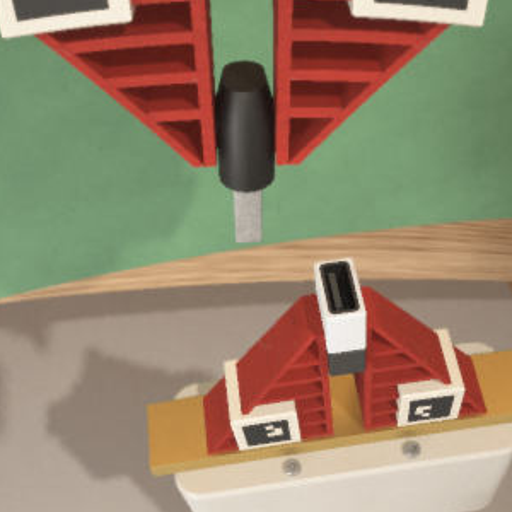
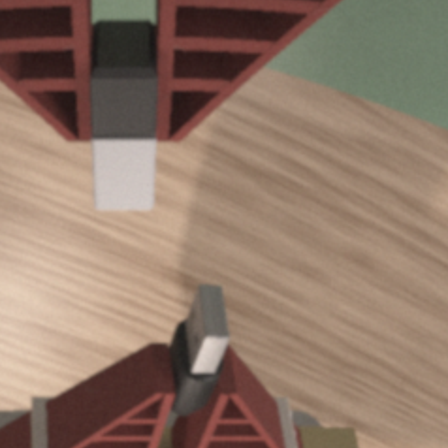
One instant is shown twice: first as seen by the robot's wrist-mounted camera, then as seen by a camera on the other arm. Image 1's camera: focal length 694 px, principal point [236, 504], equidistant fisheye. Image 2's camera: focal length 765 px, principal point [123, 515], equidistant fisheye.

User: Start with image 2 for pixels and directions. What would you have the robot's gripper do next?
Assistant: Tilt the gripped USB stick's back end 8 degrees right and 4 degrees towards the camera, pivoting on its tip. Twist it 4 degrees counterclockwise, as seen from its back end. Move the gripped USB stick 16.3 mm left and 1.7 mm away from the camera. Then slide it straight in.
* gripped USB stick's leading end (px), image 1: [247, 220]
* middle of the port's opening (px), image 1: [339, 287]
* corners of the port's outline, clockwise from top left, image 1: [322, 266], [345, 263], [356, 308], [332, 312]
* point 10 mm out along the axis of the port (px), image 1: [337, 256]
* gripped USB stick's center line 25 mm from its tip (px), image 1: [244, 102]
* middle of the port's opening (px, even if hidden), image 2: [123, 177]
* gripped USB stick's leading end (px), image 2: [214, 310]
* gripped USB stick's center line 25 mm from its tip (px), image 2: [185, 381]
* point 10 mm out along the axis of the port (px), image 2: [123, 224]
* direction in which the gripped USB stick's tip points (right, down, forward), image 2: [0.13, -0.36, -0.92]
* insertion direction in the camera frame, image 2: [0.00, -0.44, -0.90]
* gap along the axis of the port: 27.4 mm
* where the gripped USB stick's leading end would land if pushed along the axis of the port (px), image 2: [230, 192]
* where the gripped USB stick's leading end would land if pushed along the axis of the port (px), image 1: [266, 310]
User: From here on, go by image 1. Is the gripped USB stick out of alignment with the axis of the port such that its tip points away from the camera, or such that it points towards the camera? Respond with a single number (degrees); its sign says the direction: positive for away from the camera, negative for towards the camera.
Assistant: -5
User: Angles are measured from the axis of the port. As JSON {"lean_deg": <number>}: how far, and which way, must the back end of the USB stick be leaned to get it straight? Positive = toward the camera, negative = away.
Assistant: {"lean_deg": 5}
